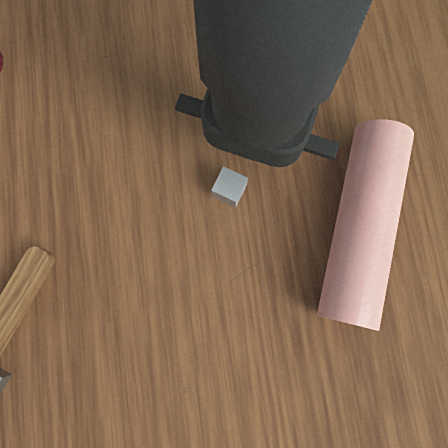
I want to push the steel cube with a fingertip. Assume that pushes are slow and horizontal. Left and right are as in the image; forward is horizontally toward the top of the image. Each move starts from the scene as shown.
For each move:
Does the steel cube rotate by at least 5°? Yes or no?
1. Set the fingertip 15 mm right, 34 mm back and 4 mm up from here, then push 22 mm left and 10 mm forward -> Yes
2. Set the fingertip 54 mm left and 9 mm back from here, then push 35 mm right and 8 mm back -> Yes
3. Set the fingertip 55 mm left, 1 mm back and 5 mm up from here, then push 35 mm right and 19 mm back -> Yes
